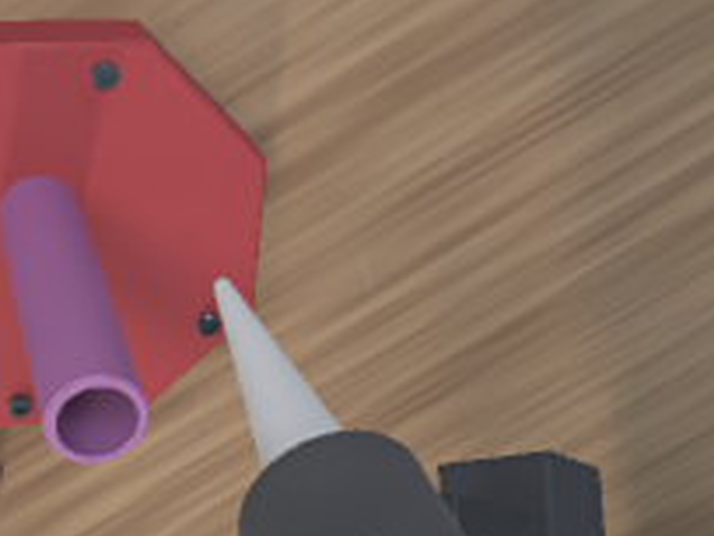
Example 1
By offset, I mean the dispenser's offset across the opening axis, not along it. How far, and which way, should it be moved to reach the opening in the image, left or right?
22.2 mm left
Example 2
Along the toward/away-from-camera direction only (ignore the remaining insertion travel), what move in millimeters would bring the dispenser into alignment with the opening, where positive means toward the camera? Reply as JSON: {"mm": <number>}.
{"mm": -14.6}
